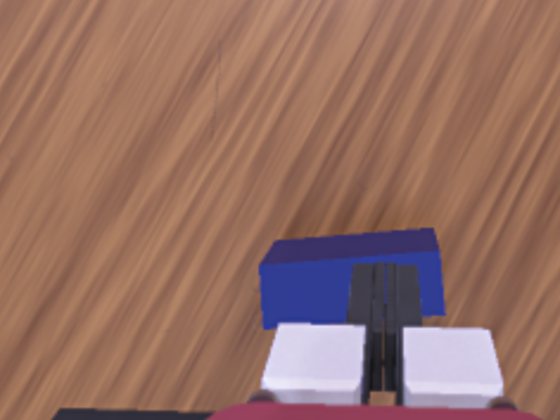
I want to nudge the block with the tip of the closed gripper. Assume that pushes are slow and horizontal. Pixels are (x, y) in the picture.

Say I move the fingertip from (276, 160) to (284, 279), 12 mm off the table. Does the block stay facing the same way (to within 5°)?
No
